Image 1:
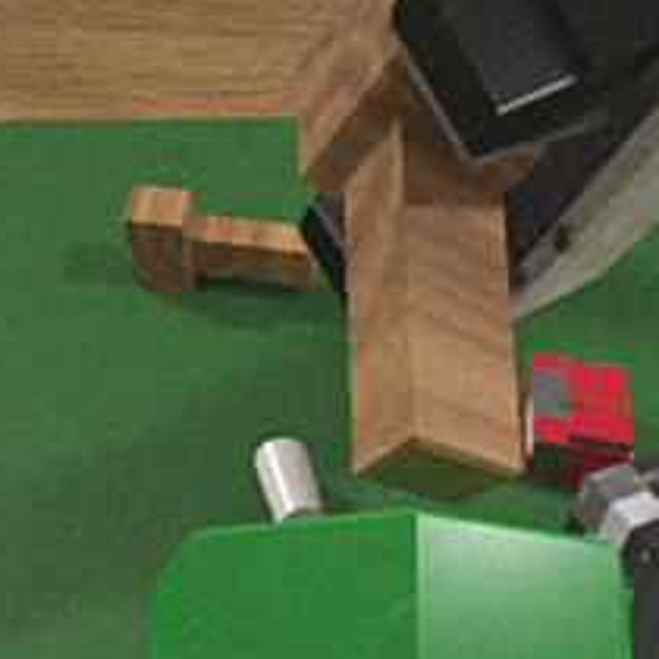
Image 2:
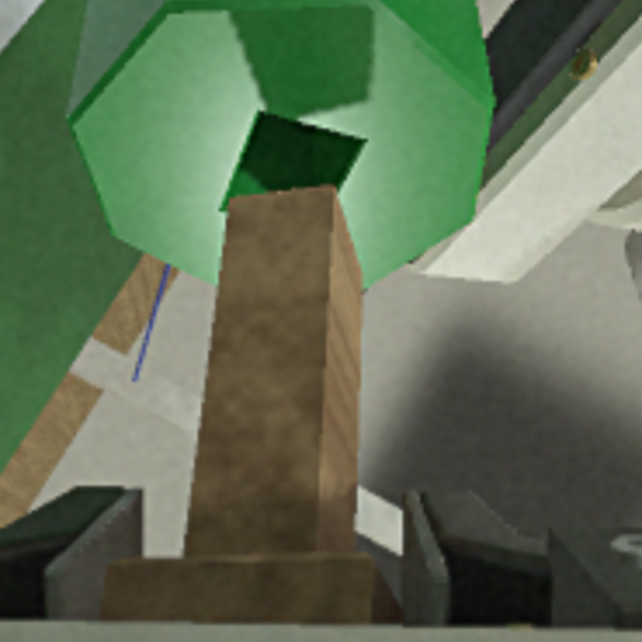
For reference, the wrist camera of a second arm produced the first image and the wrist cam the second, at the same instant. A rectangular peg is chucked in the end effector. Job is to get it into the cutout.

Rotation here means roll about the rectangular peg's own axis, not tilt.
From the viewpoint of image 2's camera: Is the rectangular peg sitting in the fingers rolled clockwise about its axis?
No
